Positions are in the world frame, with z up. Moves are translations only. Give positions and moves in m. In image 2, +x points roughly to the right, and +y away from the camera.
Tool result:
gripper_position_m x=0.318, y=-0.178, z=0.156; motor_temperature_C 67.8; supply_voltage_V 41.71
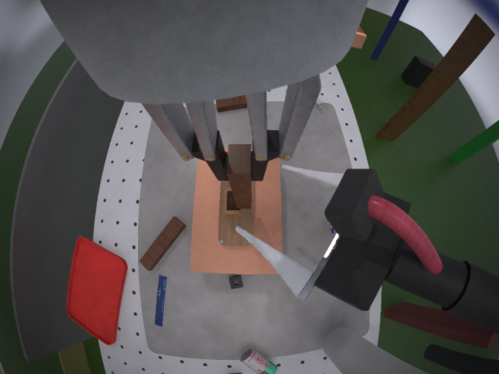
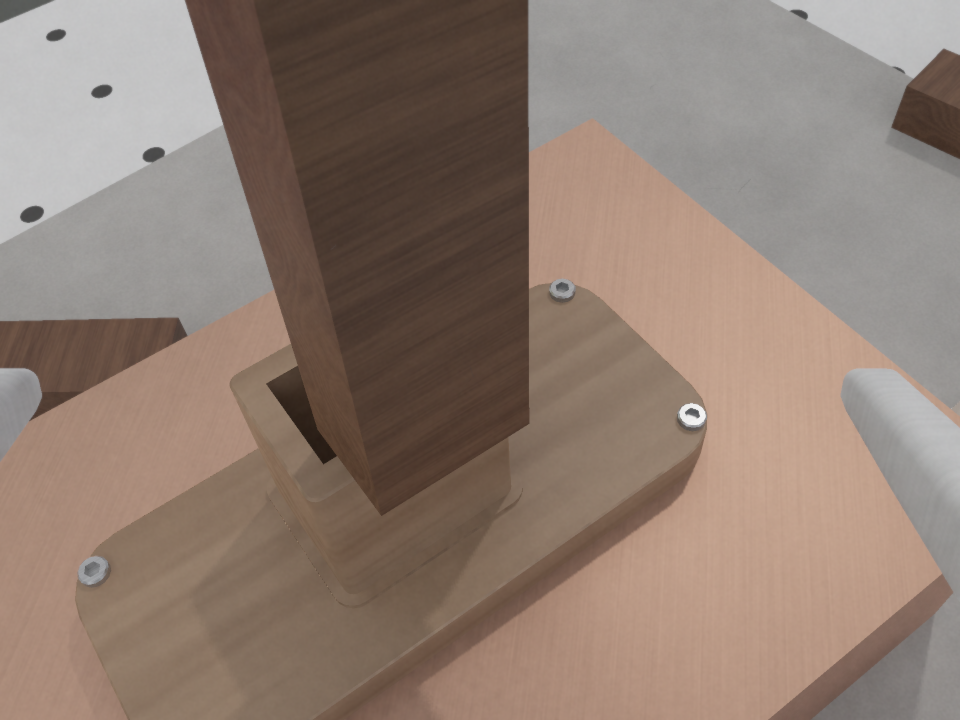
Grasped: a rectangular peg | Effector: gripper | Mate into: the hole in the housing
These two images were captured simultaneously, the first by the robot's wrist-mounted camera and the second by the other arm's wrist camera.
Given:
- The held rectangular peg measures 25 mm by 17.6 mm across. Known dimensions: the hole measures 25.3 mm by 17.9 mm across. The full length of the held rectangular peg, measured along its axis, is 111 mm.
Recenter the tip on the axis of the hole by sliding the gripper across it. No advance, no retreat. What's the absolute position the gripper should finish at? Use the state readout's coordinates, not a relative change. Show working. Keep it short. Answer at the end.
Now at x=0.318, y=-0.178, z=0.156
Move by x=-0.009, y=0.011, z=0.000
x: 0.318 - 0.009 = 0.309
y: -0.178 + 0.011 = -0.167
z: 0.156 + 0.000 = 0.156
So: x=0.309, y=-0.167, z=0.156

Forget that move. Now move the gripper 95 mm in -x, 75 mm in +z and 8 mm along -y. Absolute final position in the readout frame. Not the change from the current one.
x=0.223, y=-0.186, z=0.231
